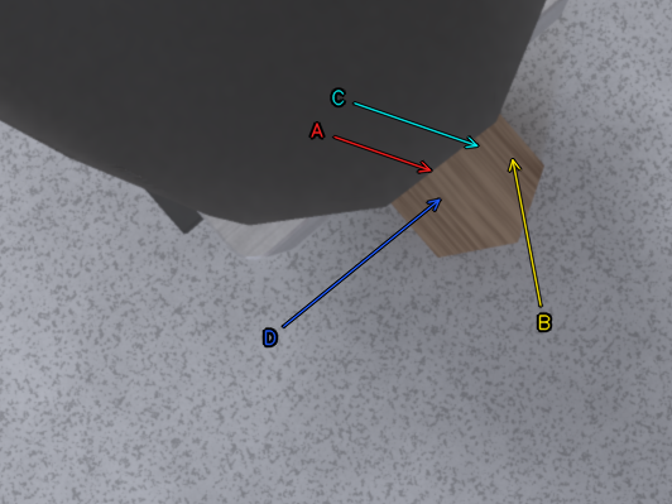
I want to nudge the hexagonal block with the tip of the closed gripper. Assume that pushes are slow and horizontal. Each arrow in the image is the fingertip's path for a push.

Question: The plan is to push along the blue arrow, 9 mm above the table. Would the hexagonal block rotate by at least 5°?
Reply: No
